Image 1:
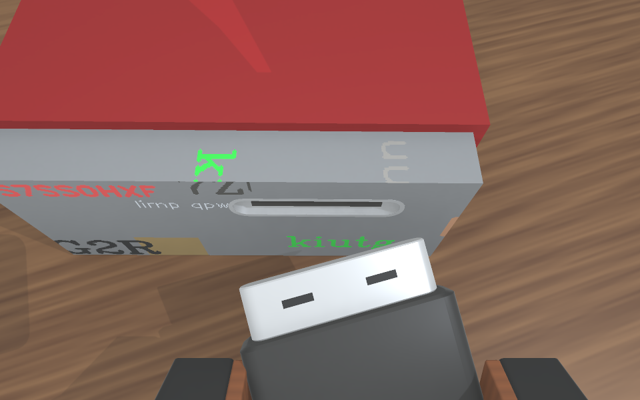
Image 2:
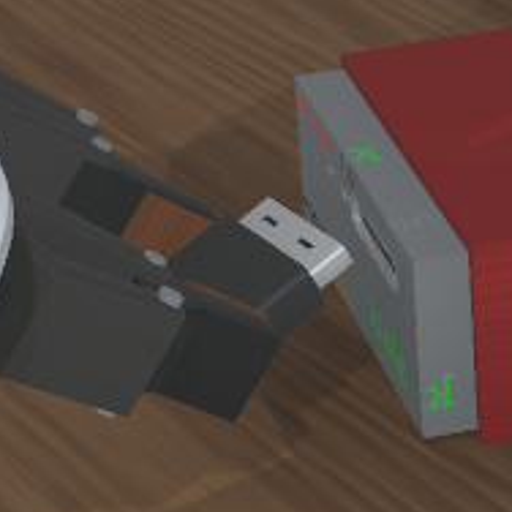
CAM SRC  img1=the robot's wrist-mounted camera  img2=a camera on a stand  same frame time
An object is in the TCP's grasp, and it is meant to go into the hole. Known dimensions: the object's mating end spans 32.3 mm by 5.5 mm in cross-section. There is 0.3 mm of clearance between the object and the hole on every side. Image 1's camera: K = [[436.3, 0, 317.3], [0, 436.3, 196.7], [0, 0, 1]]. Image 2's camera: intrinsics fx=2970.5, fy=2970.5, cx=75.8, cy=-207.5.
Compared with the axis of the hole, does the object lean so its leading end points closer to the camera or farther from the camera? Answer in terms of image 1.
closer
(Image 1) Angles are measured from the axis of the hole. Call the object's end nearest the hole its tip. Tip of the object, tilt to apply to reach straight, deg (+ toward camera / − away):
-25°
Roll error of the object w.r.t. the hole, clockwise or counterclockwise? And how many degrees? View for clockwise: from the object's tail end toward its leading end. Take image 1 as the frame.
counterclockwise, 1 degree
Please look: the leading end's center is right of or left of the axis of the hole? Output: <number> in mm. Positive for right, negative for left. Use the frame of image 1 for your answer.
2.7
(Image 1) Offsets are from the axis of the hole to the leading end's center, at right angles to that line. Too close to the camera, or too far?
Too close.
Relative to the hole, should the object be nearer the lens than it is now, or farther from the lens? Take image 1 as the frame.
Farther
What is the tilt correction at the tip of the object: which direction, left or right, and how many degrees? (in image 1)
Right, 15°
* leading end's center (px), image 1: (331, 262)
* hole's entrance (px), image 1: (316, 208)
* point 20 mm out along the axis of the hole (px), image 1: (316, 310)
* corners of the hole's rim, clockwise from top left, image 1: (231, 200), (401, 201), (396, 215), (236, 214)
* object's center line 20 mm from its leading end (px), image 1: (362, 377)
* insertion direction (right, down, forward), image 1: [0.00, -0.89, 0.46]
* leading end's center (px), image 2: (310, 229)
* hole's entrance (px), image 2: (373, 243)
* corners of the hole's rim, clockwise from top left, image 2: (351, 194), (395, 266), (397, 293), (353, 221)
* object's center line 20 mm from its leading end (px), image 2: (233, 291)
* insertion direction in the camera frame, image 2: [0.98, -0.14, 0.14]
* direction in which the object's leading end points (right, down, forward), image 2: [0.78, -0.58, 0.24]
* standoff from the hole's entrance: 13.4 mm
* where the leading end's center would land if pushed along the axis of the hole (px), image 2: (375, 218)
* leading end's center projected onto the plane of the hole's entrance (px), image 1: (330, 192)
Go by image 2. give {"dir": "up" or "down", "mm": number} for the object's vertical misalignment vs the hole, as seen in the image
{"dir": "up", "mm": 4.8}
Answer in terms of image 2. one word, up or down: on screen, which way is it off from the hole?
up
